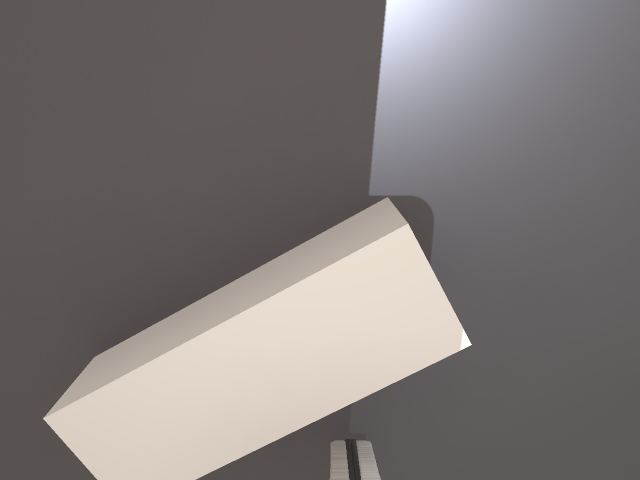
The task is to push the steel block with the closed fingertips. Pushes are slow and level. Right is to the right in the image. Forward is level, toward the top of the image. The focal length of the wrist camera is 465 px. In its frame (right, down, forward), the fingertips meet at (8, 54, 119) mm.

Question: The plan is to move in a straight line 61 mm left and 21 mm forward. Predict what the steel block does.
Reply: It slides, and turns clockwise by about 30° (seen from above).
